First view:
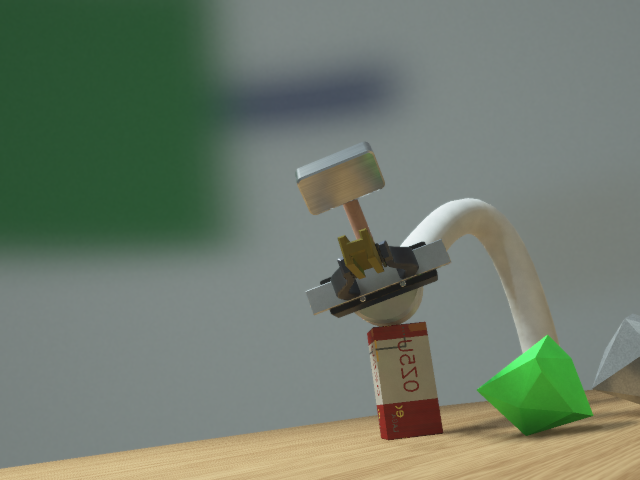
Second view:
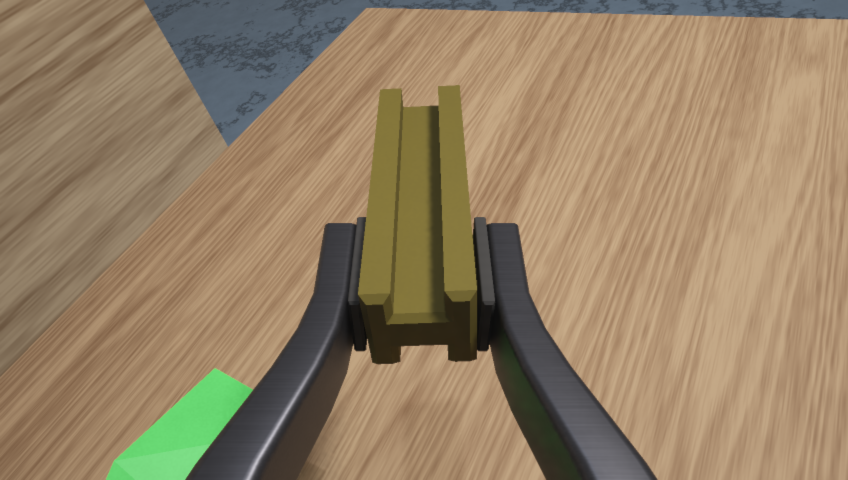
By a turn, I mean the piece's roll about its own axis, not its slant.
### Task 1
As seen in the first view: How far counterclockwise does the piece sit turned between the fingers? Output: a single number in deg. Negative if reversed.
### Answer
-4

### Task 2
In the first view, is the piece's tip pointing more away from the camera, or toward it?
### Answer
toward
